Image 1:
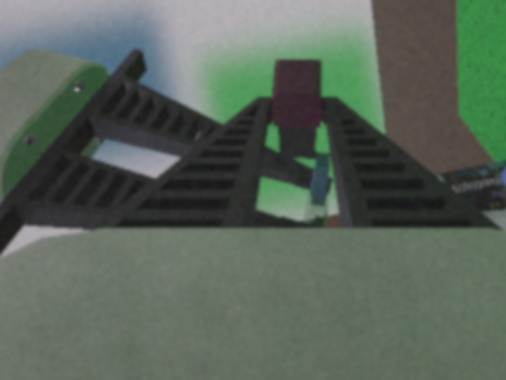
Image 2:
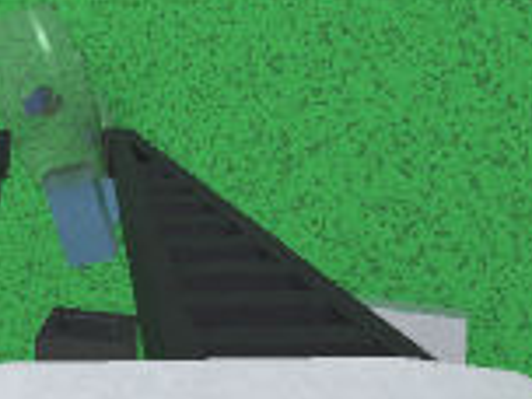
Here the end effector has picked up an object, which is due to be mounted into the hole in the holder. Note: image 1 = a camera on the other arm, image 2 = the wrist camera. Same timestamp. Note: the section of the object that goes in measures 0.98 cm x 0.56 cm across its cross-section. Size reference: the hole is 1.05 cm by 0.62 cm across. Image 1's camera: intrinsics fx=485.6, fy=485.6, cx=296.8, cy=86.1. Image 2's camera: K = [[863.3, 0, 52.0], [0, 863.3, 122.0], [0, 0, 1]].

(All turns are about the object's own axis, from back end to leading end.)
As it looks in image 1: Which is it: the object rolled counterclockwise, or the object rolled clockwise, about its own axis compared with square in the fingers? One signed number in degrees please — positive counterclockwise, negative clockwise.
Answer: 13
